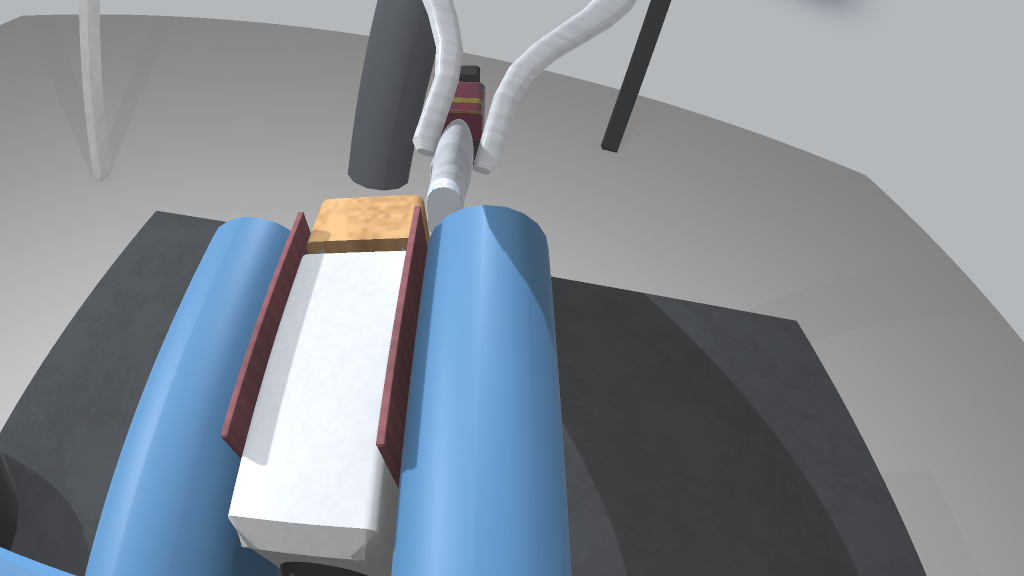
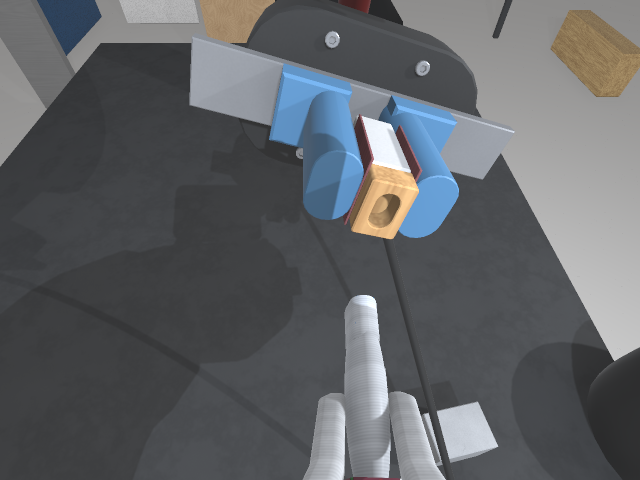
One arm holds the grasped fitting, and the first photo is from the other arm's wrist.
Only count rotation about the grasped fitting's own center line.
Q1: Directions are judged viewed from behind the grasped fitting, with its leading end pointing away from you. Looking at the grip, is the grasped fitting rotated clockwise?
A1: Yes
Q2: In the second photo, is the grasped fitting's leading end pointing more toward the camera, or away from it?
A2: Away
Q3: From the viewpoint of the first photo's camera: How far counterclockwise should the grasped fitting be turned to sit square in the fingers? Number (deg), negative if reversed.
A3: -17
